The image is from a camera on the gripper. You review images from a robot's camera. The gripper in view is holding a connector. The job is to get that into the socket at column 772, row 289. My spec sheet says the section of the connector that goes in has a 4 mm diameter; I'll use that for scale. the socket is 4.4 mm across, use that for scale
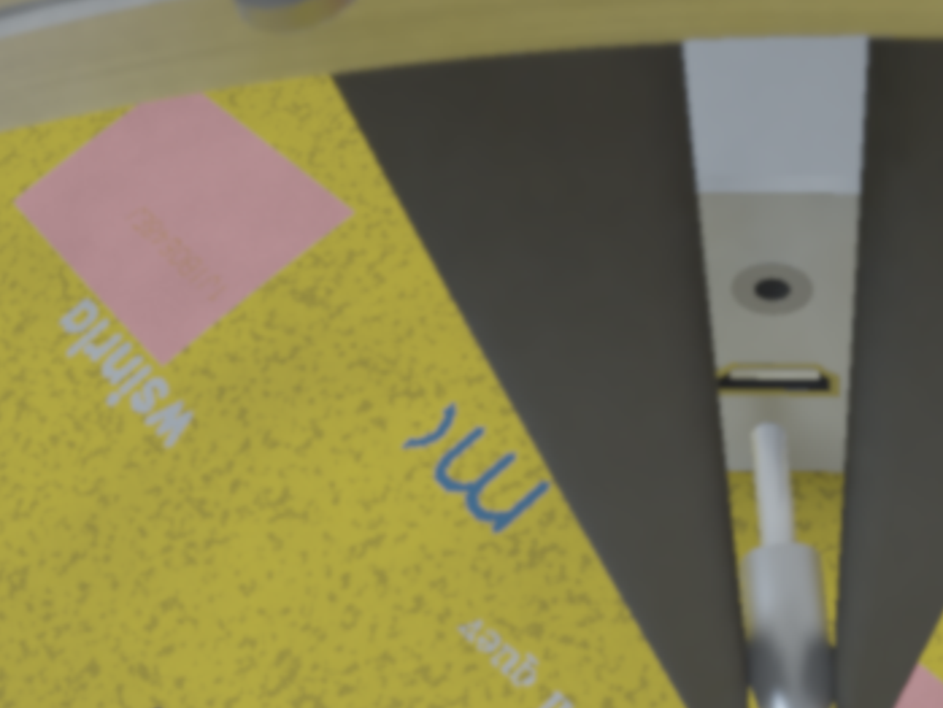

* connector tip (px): (768, 429)
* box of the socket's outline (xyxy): [753, 277, 791, 301]
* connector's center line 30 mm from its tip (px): (790, 661)
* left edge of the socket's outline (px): (753, 288)
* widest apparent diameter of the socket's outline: 38 px
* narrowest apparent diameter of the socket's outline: 24 px
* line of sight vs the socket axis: 50°
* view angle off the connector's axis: 56°
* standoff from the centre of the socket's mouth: 11.9 mm
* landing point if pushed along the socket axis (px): (771, 349)
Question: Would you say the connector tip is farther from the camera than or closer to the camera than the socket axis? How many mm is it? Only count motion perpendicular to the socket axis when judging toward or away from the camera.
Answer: farther, 11.6 mm
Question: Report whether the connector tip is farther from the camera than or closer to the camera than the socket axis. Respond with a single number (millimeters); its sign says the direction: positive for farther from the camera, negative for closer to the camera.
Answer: +11.6
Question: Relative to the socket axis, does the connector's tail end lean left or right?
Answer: right
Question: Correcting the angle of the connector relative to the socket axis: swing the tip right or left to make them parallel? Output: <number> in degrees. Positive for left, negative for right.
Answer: -6
